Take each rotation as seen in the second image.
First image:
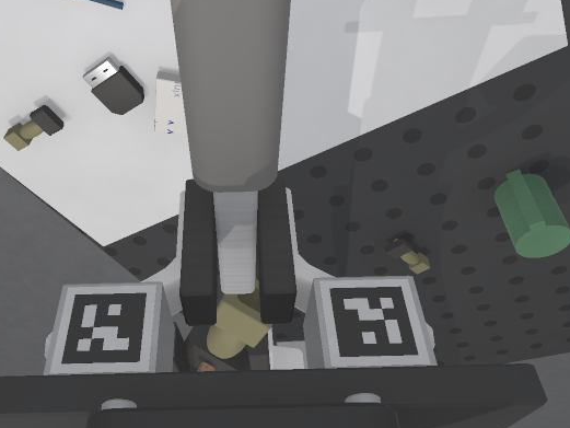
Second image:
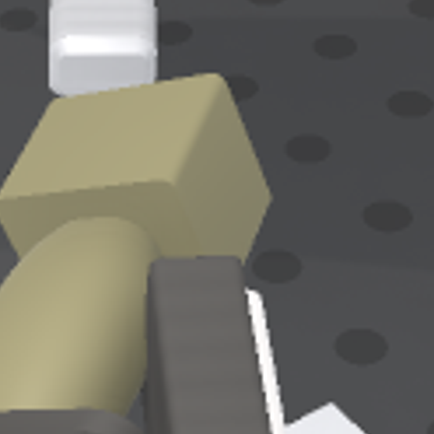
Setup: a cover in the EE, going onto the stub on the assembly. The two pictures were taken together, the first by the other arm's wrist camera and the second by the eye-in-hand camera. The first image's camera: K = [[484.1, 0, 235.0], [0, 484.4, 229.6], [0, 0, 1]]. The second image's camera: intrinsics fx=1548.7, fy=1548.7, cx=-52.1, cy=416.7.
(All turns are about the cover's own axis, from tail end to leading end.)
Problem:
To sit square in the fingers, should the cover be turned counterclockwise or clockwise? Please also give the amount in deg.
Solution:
25° clockwise

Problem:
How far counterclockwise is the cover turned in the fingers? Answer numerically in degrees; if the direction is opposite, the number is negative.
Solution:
+25

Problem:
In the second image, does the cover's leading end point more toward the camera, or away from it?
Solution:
away

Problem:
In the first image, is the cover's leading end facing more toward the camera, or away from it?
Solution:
toward
